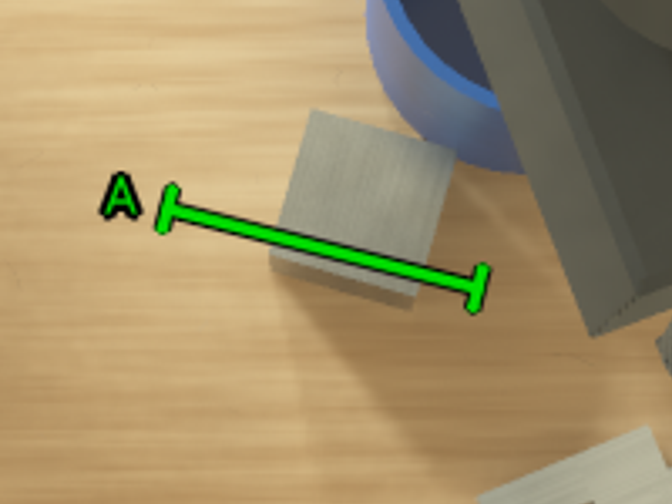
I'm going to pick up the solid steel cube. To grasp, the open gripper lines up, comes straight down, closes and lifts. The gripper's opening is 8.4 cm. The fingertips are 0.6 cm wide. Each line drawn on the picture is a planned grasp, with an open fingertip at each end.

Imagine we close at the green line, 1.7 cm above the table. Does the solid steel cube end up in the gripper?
Yes.
